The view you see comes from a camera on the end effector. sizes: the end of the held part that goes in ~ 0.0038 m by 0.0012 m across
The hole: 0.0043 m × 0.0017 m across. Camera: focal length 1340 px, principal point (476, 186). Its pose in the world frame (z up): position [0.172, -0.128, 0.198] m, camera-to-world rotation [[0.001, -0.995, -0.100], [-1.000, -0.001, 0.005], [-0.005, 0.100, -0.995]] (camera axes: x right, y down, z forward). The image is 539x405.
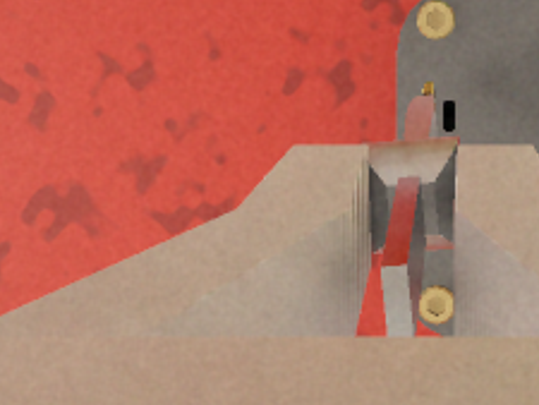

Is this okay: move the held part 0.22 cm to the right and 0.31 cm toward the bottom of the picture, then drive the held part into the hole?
Not yet. Swing the held part's rear end 11° toward the top of the picture, pivoting on its tip. Roll it 4° clockwise, as seen from its rear end. Then make that move, and guide it straight in.

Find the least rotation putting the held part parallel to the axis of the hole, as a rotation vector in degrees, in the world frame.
[0, 11, 0]

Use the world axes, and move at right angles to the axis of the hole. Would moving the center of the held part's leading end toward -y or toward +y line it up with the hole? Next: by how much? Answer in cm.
0.22 cm -y

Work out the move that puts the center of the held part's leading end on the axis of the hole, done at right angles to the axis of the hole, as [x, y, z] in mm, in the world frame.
[-3.1, -2.2, 0.0]

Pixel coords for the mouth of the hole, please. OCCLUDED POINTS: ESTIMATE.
(449, 115)

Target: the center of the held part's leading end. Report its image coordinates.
(430, 95)

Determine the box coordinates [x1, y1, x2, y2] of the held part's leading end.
[424, 81, 436, 110]

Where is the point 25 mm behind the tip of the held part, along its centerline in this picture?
(422, 143)

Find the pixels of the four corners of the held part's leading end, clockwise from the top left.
(424, 81), (433, 81), (436, 109), (426, 110)

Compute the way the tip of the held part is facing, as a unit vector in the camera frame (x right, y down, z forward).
[0.00, -0.28, 0.96]

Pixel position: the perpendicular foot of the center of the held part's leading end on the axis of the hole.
(447, 119)

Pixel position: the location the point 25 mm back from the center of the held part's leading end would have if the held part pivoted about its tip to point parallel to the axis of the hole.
(421, 103)

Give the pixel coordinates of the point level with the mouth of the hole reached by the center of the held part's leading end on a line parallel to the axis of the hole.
(432, 93)

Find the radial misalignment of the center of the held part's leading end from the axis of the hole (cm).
0.38
